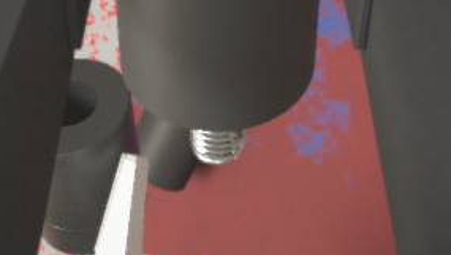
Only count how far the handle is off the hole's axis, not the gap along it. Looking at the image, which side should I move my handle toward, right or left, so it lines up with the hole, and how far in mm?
Left, 26 mm

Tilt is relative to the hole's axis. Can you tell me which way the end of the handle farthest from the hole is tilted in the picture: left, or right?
Right

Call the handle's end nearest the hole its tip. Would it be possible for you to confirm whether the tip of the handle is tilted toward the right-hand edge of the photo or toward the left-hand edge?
It is tilted toward the left-hand edge.

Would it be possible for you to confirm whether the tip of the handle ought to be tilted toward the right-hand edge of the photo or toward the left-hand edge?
It ought to be tilted toward the right-hand edge.

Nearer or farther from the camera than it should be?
nearer

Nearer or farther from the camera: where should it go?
farther

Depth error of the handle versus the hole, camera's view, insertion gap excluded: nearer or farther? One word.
nearer
